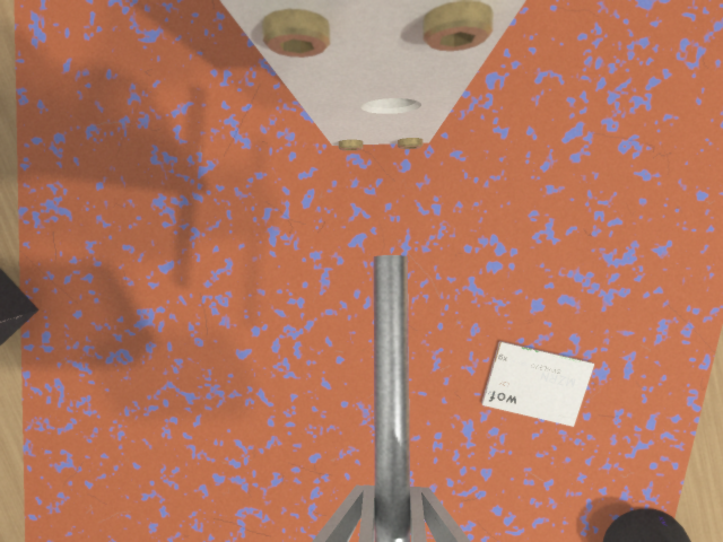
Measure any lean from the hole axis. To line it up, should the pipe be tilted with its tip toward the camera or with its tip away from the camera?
Tilt it 12.4° with its tip toward the camera.

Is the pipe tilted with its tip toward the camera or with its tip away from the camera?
It's tilted 12.4° with its tip away from the camera.

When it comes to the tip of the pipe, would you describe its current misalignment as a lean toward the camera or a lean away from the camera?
Away

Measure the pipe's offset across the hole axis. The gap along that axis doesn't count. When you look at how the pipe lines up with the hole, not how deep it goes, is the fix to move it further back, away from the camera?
No

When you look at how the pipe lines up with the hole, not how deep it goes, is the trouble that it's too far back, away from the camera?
Yes
